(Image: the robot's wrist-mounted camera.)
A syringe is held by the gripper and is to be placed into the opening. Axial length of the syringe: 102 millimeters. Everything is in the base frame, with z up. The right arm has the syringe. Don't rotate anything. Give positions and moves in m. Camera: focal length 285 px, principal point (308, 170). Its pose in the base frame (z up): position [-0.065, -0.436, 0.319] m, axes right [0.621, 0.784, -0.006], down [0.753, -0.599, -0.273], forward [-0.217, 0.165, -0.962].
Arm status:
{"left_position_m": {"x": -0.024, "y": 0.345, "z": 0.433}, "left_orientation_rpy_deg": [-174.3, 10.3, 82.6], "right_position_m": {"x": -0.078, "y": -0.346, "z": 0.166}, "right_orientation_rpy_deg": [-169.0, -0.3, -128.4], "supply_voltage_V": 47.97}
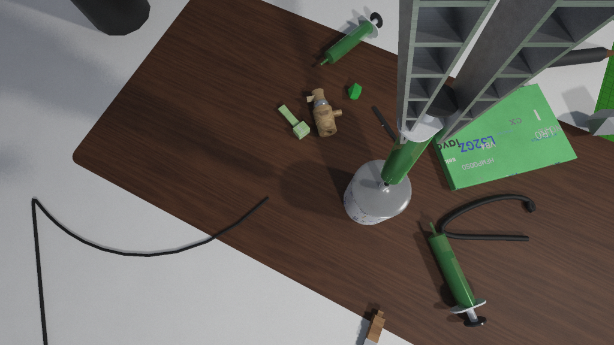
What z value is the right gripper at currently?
0.166
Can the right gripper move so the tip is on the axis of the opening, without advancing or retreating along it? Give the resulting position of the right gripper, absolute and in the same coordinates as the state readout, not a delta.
{"x": -0.077, "y": -0.345, "z": 0.166}
